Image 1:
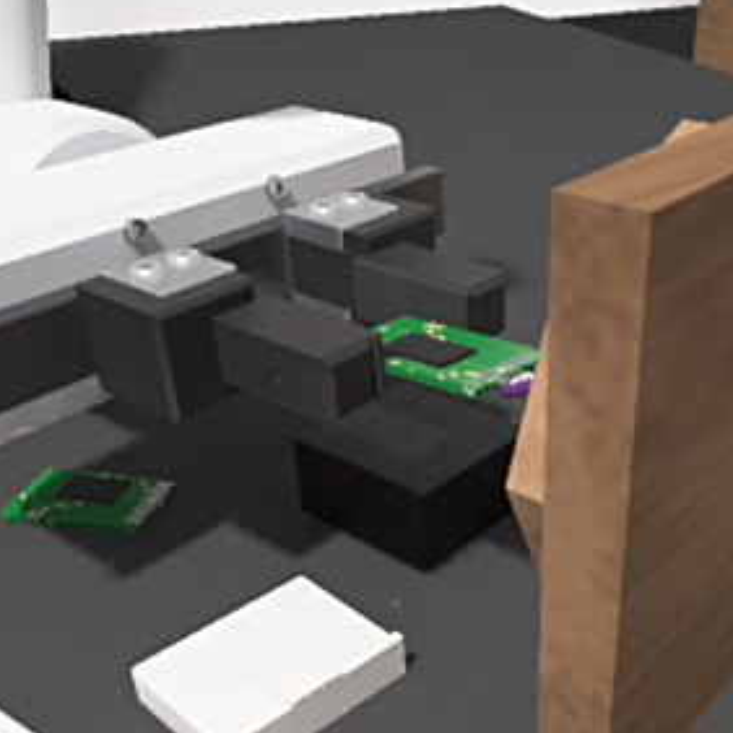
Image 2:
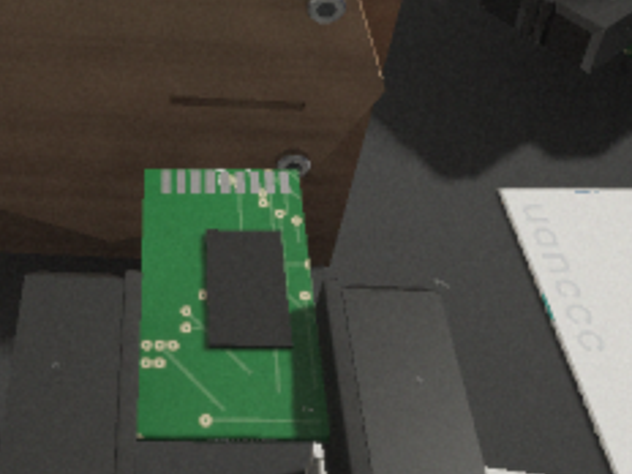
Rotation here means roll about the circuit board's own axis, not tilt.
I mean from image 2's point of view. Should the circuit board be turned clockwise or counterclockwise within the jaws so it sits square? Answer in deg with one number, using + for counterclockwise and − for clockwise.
-4
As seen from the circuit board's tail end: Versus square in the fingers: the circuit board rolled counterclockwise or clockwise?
counterclockwise
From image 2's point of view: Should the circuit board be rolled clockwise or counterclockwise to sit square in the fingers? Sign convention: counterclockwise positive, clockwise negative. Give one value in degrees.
-4
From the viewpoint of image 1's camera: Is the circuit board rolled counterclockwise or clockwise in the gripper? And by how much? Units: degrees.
clockwise, 4°
